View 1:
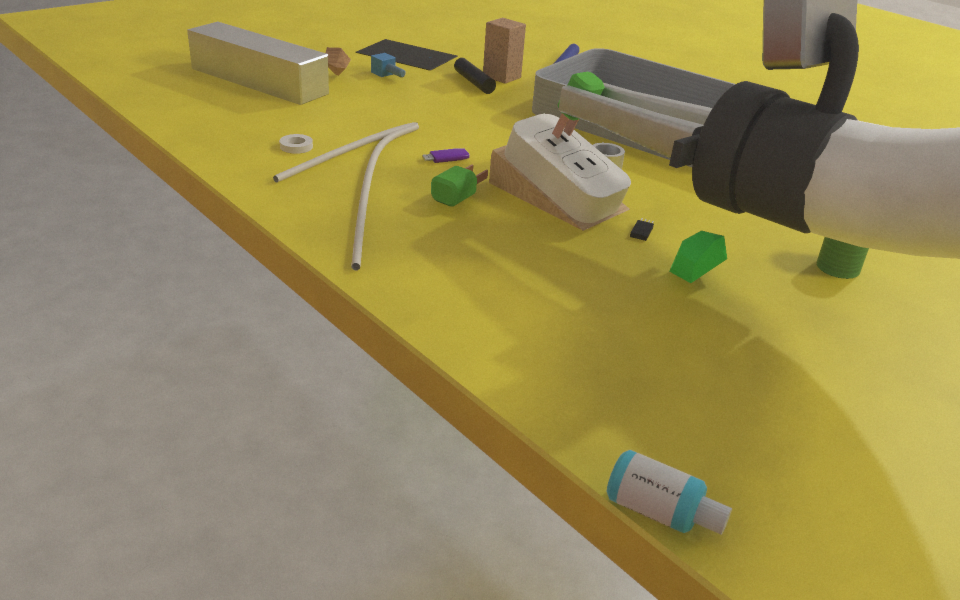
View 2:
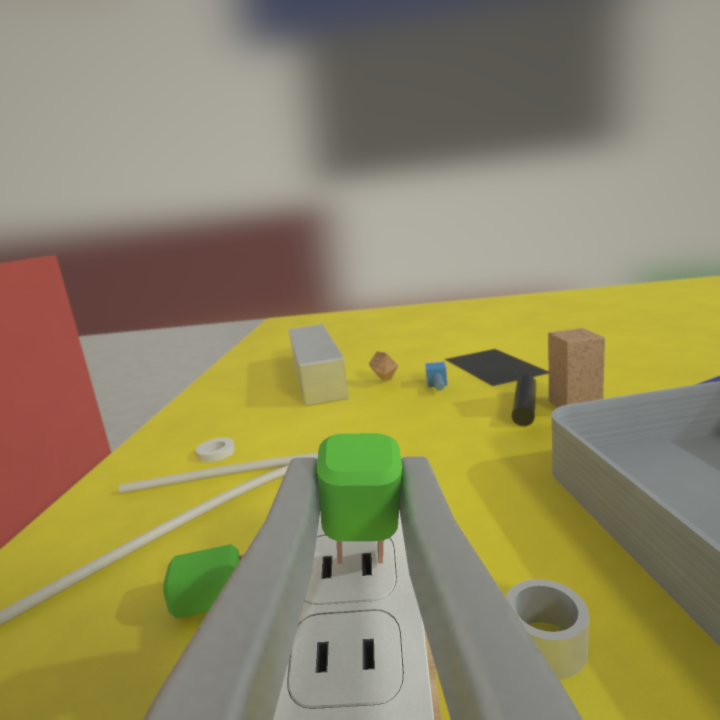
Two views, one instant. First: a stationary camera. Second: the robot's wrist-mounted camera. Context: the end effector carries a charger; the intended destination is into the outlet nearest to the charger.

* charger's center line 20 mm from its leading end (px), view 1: (573, 111)
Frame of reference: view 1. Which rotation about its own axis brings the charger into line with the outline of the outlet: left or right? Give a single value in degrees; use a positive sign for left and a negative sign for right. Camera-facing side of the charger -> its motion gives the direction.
0
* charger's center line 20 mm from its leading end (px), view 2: (359, 514)
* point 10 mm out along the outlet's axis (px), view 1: (562, 128)
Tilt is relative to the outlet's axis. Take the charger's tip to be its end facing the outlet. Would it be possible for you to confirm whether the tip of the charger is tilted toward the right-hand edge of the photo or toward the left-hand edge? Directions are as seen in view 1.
It is tilted toward the left-hand edge.
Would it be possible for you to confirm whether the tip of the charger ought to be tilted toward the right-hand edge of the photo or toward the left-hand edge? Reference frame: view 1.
It ought to be tilted toward the right-hand edge.
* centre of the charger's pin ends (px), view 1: (561, 134)
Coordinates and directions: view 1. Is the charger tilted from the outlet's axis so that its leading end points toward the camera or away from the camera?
toward
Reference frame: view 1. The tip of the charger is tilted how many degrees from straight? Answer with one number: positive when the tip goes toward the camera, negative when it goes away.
+4°
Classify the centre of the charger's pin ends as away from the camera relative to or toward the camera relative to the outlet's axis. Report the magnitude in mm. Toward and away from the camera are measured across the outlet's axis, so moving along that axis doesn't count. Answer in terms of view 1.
4.8 mm away
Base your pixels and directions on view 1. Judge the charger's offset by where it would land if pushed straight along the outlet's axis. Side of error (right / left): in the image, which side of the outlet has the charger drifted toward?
Right
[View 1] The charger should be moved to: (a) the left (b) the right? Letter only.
a
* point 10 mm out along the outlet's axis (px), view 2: (342, 545)
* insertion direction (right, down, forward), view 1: [-0.26, 0.68, 0.69]
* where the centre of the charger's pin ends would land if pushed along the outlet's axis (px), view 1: (560, 137)
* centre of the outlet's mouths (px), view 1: (557, 140)
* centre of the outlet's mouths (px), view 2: (346, 565)
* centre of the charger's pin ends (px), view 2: (360, 555)
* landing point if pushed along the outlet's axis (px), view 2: (360, 559)
